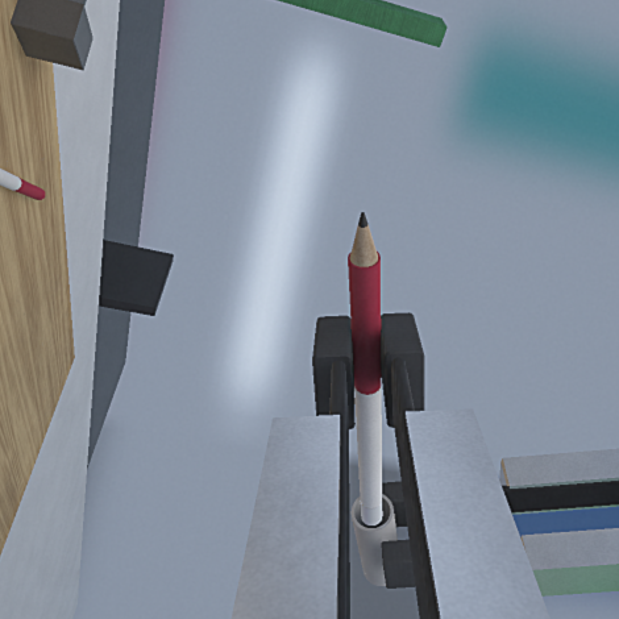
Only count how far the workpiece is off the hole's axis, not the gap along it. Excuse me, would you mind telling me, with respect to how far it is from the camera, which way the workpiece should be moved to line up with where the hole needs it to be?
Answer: Farther from the camera
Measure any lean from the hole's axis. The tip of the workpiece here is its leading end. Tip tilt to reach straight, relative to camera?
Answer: 3.1° toward the camera.
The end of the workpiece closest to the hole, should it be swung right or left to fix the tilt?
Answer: It should be swung right.
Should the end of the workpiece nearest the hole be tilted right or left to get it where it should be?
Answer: right
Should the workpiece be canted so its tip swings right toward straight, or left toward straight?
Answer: Right
